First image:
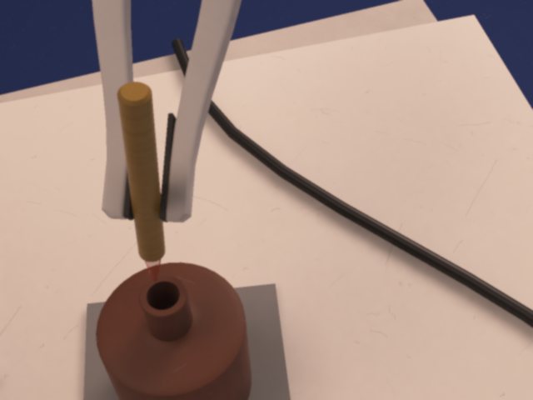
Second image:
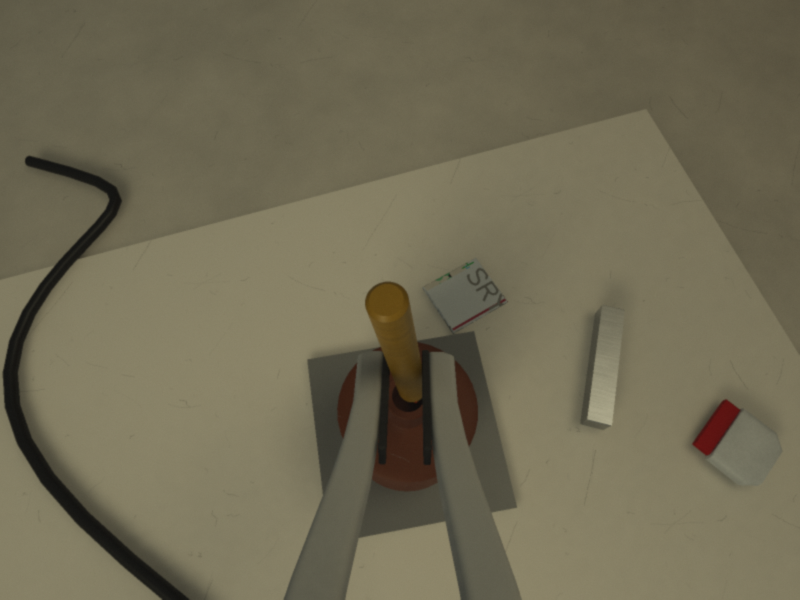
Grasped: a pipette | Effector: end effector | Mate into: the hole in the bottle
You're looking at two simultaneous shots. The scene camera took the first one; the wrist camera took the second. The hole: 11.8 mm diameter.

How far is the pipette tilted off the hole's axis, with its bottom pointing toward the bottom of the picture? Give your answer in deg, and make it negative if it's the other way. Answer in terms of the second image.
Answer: 0
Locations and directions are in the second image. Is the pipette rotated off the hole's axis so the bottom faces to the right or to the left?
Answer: right
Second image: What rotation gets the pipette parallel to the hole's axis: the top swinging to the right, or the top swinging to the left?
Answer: right
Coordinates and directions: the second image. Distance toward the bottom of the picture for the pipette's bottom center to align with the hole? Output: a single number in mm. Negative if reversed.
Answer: -3.0
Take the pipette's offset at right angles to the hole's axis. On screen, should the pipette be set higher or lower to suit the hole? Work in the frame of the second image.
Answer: higher
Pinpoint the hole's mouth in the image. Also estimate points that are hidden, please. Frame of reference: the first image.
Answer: [163, 295]
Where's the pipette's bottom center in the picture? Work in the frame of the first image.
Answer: [155, 279]
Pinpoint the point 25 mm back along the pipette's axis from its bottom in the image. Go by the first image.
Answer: [150, 239]
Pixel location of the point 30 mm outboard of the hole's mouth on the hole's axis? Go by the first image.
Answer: [150, 248]
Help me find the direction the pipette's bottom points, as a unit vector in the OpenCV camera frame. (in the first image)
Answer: [-0.05, 0.60, 0.80]
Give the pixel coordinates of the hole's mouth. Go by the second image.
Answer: [408, 395]
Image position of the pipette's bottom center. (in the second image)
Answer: [415, 400]
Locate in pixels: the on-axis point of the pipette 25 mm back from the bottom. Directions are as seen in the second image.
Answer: [410, 383]
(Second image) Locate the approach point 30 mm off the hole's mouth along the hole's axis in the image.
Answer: [409, 373]
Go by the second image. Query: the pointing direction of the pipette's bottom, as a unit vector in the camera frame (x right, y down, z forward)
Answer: [0.09, 0.39, 0.92]
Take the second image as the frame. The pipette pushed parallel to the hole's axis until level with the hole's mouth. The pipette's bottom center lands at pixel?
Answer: [415, 404]
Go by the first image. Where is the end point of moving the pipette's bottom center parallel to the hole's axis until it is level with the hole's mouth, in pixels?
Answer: [157, 287]
